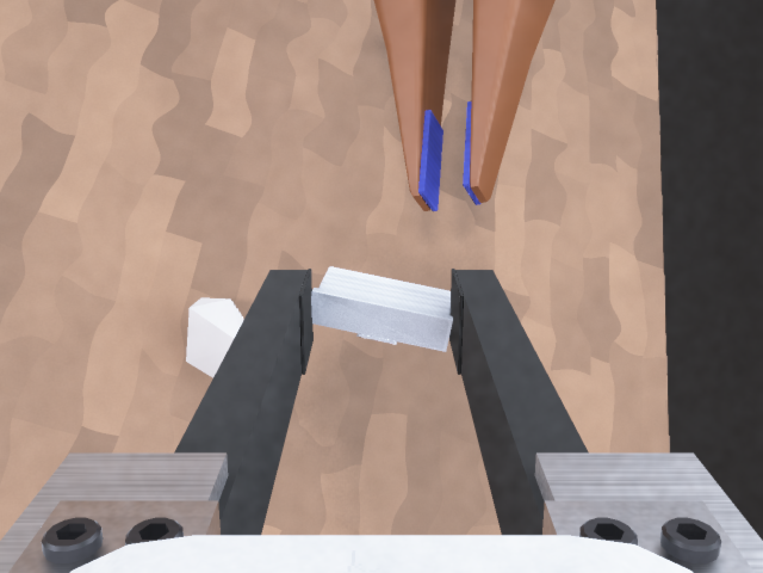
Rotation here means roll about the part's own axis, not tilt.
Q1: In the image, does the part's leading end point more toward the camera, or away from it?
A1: Away
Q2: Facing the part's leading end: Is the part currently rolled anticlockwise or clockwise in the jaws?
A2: Anticlockwise
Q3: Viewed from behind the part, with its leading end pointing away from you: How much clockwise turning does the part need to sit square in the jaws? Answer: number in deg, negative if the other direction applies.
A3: -8
